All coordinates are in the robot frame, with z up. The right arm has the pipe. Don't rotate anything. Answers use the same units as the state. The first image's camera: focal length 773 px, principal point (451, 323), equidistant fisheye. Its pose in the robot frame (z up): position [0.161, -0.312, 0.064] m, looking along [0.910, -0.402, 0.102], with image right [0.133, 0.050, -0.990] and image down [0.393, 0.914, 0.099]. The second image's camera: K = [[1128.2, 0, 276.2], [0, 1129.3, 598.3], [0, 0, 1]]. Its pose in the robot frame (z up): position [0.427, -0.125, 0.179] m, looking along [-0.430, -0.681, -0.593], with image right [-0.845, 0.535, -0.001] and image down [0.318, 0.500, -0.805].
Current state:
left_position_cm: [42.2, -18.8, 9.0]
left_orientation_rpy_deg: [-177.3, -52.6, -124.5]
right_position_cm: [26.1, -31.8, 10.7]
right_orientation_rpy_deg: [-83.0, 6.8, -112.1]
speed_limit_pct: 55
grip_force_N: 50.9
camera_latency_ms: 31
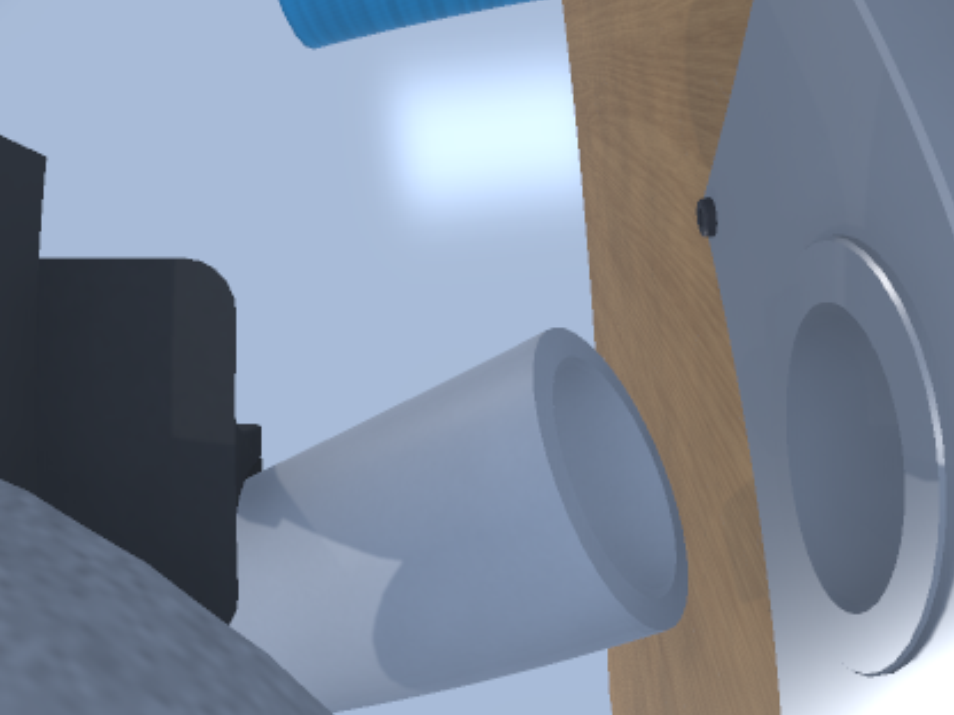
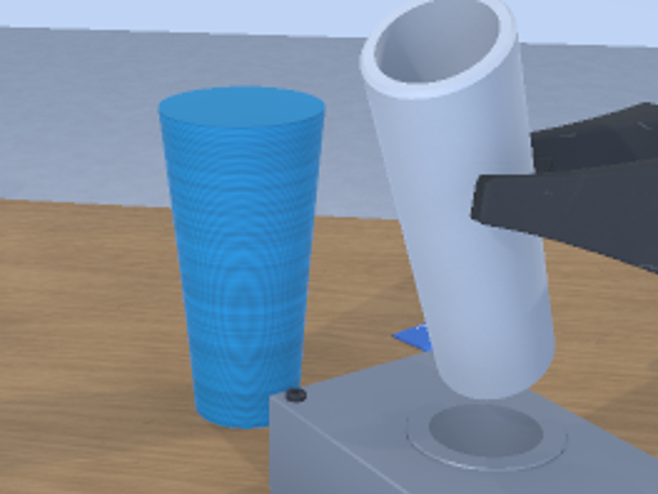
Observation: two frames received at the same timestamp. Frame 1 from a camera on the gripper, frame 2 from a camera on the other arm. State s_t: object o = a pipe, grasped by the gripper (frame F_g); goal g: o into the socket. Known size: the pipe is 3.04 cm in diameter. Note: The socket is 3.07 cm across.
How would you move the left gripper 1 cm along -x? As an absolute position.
[41.2, -18.8, 9.0]

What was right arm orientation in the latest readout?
[-83.0, 6.8, -112.1]
